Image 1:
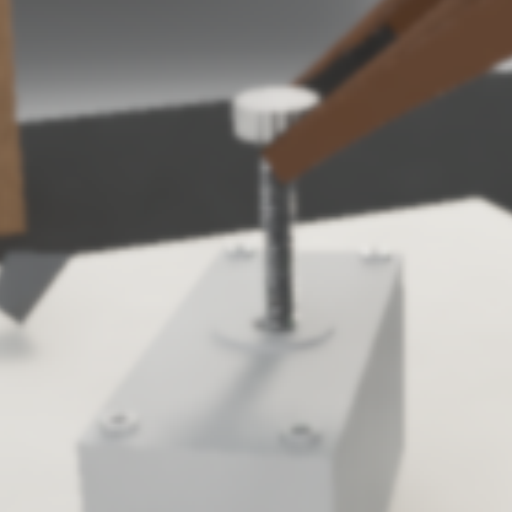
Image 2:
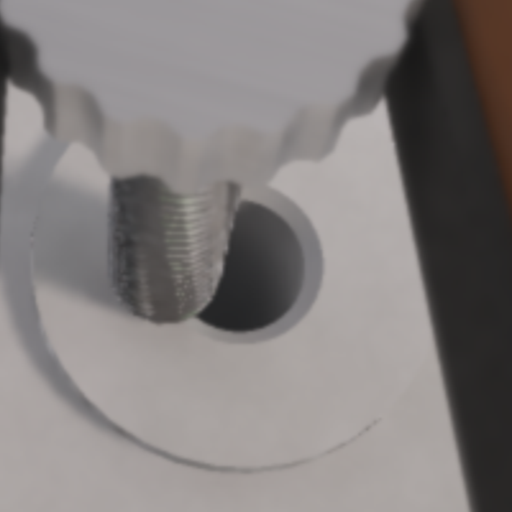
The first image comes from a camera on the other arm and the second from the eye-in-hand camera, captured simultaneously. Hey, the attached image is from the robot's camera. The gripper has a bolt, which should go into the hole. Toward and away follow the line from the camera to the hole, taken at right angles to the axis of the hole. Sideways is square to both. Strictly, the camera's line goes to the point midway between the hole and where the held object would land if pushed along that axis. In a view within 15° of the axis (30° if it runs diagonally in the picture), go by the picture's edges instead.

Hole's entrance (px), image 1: (274, 323)
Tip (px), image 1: (281, 328)
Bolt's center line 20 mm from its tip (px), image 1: (278, 225)
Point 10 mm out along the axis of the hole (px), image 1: (272, 271)
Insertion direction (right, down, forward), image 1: [0.03, 0.98, 0.19]
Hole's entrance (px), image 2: (238, 260)
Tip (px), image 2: (163, 271)
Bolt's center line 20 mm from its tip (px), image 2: (178, 152)
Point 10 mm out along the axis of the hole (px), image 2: (267, 206)
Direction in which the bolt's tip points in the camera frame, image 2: [0.00, 0.33, 0.94]
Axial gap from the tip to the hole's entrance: 0.3 mm
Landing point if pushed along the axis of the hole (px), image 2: (163, 272)
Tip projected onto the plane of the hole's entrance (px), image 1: (281, 330)

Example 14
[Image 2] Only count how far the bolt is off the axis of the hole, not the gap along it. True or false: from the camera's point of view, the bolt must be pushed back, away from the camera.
True

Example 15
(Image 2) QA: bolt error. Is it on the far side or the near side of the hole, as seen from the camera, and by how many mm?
Near side, 2.4 mm

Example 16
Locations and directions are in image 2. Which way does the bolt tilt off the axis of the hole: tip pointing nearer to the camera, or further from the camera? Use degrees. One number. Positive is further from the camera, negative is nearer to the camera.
+2

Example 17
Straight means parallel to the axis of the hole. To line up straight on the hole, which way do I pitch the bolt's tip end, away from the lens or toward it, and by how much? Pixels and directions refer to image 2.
Toward the lens, 2°

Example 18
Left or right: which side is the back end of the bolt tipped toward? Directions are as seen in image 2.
Left

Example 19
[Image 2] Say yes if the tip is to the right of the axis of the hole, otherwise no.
No

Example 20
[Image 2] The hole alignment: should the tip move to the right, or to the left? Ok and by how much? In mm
Right, 3.3 mm
